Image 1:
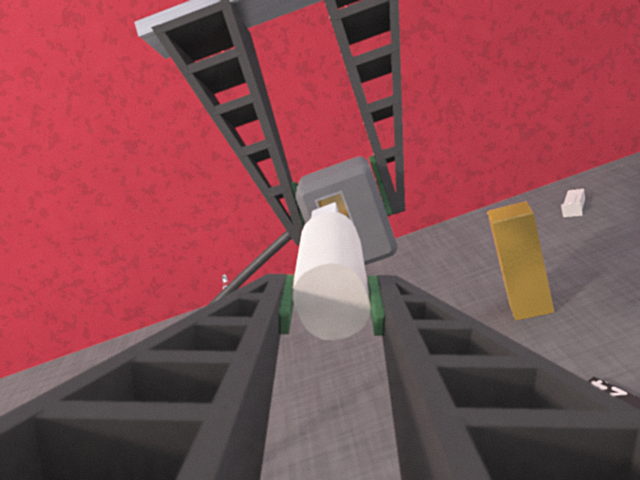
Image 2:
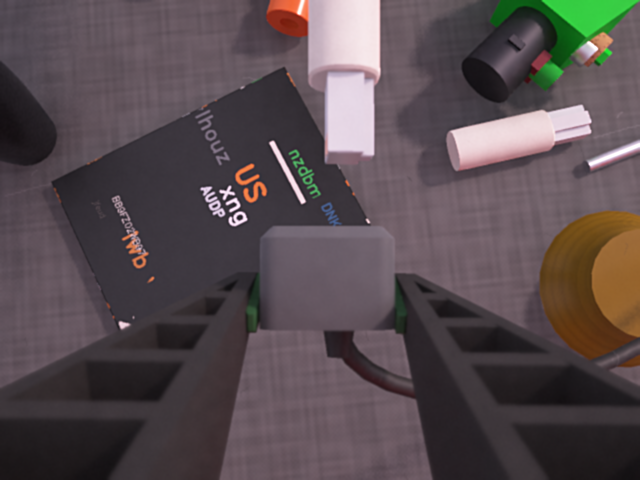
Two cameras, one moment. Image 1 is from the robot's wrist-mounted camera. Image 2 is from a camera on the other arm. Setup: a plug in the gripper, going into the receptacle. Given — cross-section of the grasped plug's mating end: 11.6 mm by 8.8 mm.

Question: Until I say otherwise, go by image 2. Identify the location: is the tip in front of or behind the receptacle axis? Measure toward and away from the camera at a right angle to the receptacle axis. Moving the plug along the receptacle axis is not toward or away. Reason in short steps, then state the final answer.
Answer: Image 2: tip at (343,158), receptacle at (338,230)
Image 1: tip at (331,225), receptacle at (335,216)
Let g be the gap along the axis, d the offset away from image 2's camera, and s the offset to the right in image 2
s ≈ 1.0 mm
In image 2 it looks 13.8 mm out along the axis: 1.0 g - 0.08 d = 13.8
In image 1 it looks 2.6 mm out along the axis: 0.26 g + 0.93 d + 0.25 s = 2.6
Solving: g = 13.7 mm, d = -1.3 mm
So: In front
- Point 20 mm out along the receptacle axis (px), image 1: (336,235)
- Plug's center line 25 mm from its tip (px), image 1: (331,255)
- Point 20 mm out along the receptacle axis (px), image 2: (338,127)
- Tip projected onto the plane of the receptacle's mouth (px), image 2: (343,229)
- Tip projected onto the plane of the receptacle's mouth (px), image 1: (331,213)
